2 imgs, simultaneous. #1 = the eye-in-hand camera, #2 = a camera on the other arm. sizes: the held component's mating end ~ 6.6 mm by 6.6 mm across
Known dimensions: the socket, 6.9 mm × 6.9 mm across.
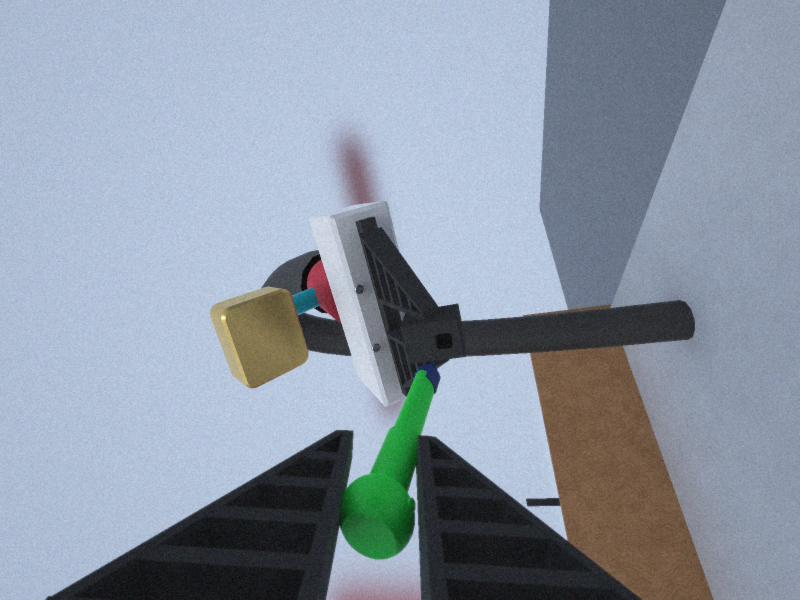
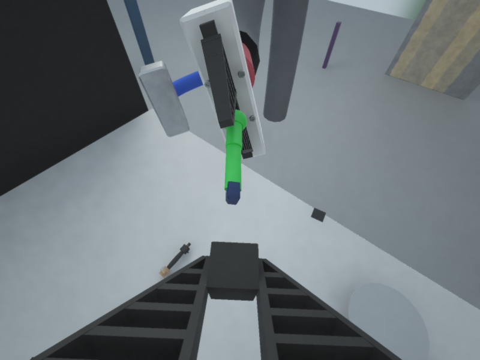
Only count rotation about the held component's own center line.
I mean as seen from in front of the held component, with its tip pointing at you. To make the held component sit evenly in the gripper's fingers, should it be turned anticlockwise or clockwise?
Anticlockwise
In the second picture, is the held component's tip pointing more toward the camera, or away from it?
Toward
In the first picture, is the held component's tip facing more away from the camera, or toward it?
Away
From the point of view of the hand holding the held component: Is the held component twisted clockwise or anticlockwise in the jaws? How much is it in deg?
Anticlockwise, 30°
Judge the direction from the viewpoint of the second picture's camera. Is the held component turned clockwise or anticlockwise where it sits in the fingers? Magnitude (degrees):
Clockwise, 30°
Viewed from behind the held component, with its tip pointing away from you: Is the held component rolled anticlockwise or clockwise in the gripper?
Anticlockwise
